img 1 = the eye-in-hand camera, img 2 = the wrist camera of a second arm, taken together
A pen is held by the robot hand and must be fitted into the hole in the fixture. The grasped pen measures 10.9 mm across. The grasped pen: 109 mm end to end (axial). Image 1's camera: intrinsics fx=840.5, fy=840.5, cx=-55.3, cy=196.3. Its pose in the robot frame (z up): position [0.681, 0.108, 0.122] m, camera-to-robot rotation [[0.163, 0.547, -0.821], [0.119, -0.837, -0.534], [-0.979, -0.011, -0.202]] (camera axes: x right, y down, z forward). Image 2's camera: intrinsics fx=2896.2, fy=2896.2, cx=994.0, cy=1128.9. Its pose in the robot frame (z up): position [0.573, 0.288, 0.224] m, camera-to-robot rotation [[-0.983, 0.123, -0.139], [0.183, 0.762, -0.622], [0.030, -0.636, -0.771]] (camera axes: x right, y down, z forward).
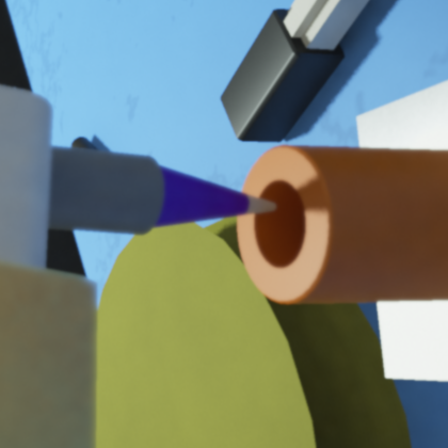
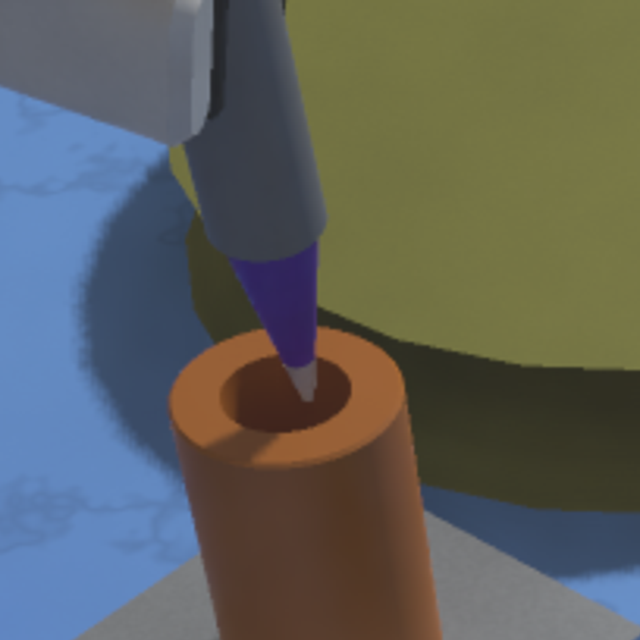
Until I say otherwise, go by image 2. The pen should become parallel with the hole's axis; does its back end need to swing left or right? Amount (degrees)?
Right, 2 degrees
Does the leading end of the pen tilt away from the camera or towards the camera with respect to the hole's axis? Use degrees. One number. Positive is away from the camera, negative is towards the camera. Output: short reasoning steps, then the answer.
If it were straight, the pen would be seen about 54° from end-on
It's seen about 49° from end-on
Its back end leans 54 - 49 = 5° towards the camera, so its leading end points away from the camera
Answer: 5
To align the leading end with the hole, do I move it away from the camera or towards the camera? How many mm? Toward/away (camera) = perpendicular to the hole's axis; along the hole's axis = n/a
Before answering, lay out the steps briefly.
Image 2: leading end at x=308, y=398, hole at x=285, y=392
Image 1: leading end at x=273, y=206, hole at x=278, y=223
Let g be the gap along the axis, d the offset away from image 2's camera, and s the offset to the right in image 2
s ≈ 2.0 mm
In image 2 it looks -0.8 mm out along the axis: 0.81 g + 0.58 d = -0.8
In image 1 it looks -2.4 mm across the axis (down is positive): 0.86 d - 0.51 s = -2.4
Solving: g = 0.2 mm, d = -1.6 mm
Answer: Away, 1.6 mm
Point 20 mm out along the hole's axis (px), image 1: x=147, y=223
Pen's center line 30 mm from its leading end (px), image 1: x=82, y=189
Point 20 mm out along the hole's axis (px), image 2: x=250, y=210
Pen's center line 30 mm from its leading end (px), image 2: x=246, y=137
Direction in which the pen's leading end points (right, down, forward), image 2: [-0.02, 0.55, 0.83]
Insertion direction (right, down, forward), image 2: [-0.03, 0.64, 0.77]
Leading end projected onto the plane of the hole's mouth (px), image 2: x=308, y=400
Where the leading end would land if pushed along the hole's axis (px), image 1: x=274, y=206
